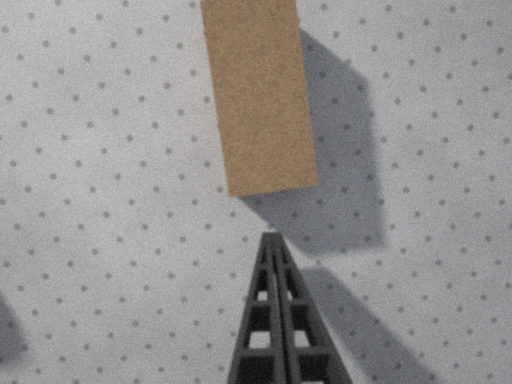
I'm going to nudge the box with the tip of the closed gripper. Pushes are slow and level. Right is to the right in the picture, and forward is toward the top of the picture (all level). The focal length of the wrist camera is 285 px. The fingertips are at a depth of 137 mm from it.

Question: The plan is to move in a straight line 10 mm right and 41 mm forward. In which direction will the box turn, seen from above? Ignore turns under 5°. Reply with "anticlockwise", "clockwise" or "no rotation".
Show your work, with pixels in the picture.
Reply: The push goes from (271, 241) to (292, 156).
In the picture, it goes mostly up.
The center of mass is at (259, 101).
The push's line passes right of the center of mass.
Pushing up, right of the center of mass, turns it counterclockwise.
Answer: anticlockwise

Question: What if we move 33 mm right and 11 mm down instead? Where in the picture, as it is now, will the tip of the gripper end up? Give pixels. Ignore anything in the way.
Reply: (332, 236)

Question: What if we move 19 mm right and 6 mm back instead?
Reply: (310, 253)

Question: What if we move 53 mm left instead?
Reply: (159, 242)

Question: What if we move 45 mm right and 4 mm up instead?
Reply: (367, 243)

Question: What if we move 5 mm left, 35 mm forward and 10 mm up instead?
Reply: (262, 169)
